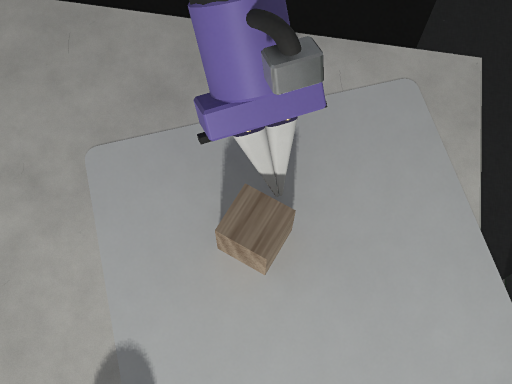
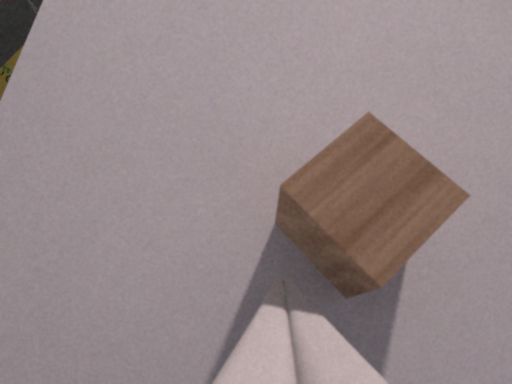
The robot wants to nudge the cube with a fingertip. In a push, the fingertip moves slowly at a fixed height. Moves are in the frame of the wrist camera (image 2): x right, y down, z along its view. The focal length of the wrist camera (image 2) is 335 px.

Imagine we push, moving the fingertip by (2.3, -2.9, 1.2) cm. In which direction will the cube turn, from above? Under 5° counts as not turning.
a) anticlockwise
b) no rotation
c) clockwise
c
